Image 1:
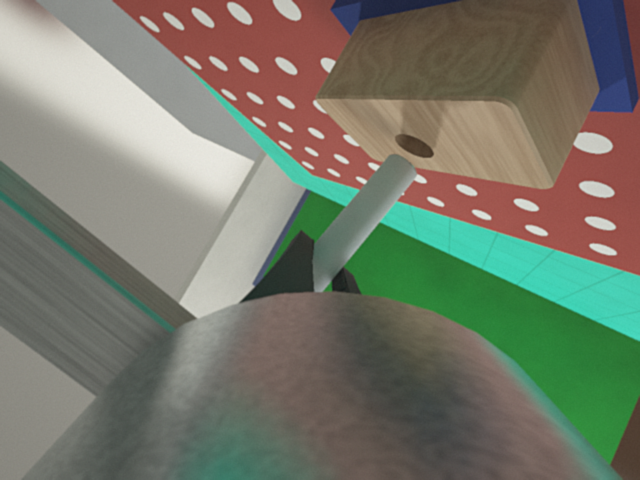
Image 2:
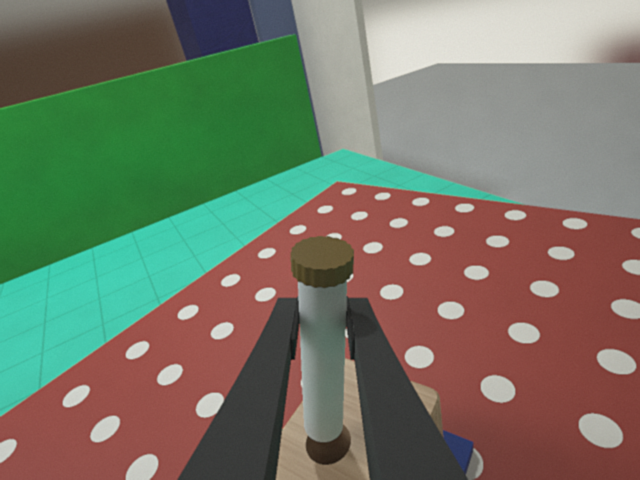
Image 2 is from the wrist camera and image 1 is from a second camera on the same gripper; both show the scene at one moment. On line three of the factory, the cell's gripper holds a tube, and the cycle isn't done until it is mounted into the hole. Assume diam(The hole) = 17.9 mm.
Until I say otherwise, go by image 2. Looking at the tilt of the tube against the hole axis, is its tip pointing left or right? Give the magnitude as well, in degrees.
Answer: Left, 11 degrees
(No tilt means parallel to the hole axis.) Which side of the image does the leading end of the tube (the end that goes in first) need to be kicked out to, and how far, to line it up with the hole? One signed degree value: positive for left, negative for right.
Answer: -11°
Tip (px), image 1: [403, 164]
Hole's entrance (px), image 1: [414, 146]
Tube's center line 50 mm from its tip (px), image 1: [327, 256]
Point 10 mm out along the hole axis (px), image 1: [403, 166]
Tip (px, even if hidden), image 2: [323, 425]
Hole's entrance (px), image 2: [328, 441]
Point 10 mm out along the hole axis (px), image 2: [323, 425]
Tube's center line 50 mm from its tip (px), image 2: [322, 323]
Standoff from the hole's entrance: 8.8 mm
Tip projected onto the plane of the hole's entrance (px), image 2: [328, 439]
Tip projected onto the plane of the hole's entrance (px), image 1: [413, 146]
